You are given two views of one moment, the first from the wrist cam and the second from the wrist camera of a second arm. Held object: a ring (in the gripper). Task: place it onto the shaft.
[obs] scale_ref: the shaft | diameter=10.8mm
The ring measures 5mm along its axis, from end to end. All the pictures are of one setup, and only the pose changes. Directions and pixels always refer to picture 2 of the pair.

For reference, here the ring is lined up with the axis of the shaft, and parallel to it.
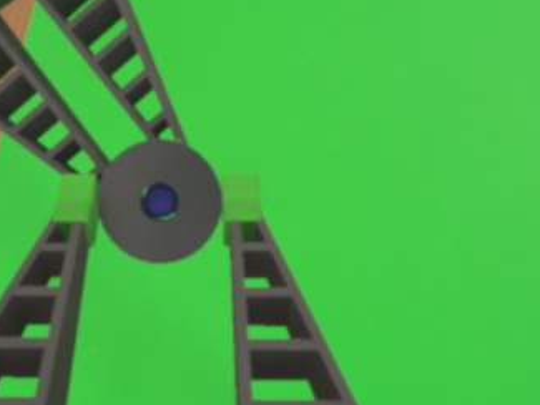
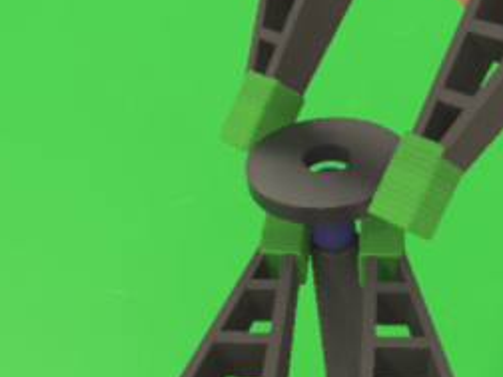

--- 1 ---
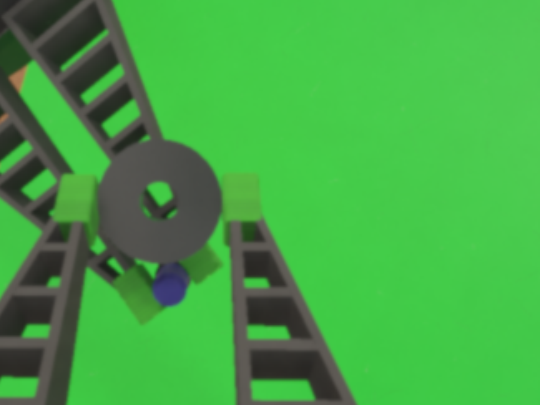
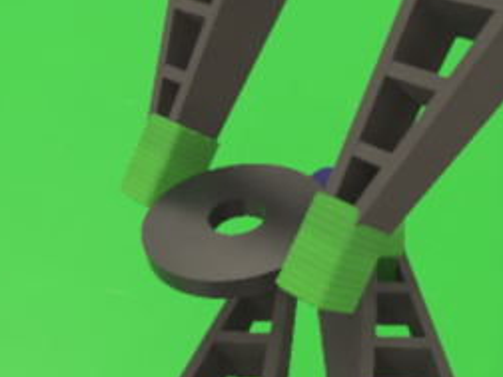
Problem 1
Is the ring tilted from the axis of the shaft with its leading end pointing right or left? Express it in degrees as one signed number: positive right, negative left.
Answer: 0
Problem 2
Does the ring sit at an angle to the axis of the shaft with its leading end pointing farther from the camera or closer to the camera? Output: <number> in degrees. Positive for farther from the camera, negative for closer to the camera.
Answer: 0
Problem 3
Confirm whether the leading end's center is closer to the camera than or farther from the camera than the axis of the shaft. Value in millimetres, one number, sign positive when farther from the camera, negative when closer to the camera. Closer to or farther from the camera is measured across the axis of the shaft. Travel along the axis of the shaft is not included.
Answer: -20

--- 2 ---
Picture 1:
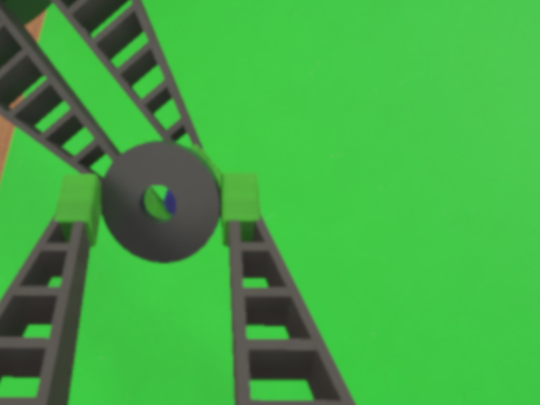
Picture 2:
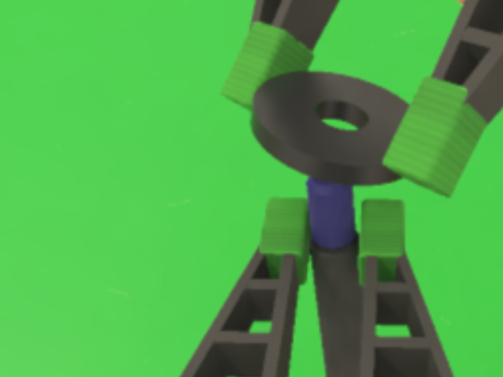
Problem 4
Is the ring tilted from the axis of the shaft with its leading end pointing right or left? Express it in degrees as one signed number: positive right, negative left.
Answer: -16
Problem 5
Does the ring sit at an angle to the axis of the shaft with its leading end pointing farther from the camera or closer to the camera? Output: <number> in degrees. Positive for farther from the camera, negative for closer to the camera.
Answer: 1
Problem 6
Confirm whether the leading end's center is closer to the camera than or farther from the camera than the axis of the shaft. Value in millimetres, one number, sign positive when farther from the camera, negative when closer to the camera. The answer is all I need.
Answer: -4

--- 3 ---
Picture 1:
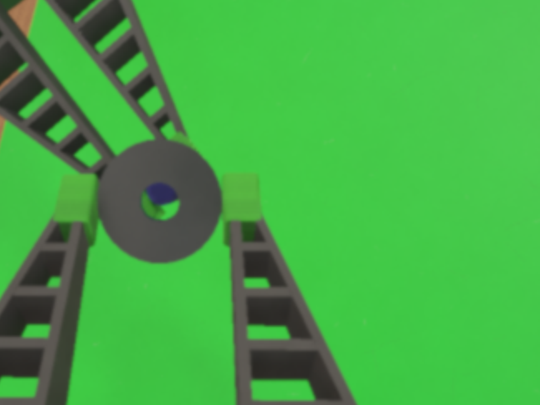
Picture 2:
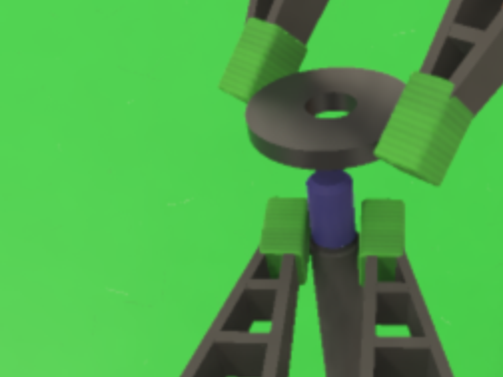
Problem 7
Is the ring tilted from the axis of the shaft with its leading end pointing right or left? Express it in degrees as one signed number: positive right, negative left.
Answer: 0
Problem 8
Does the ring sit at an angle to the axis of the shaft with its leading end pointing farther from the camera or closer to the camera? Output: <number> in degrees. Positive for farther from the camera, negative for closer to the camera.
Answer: 0
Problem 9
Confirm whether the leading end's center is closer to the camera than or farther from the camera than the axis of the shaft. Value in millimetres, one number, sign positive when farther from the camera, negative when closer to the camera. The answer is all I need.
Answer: 2
